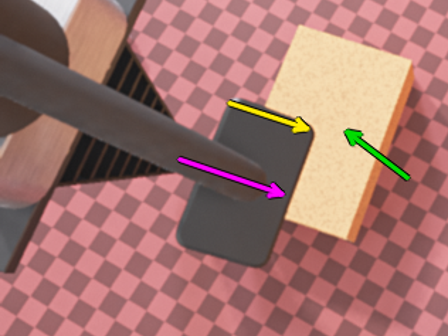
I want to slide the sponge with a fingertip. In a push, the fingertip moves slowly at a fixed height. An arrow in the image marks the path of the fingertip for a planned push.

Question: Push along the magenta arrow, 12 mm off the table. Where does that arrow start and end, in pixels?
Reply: From [179, 159] to [281, 193]

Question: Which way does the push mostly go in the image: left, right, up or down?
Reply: right

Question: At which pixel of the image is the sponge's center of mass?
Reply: [326, 133]

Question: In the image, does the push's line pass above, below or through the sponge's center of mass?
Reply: Below it

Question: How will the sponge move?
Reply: It slides, and turns counterclockwise by about 20° (seen from above).
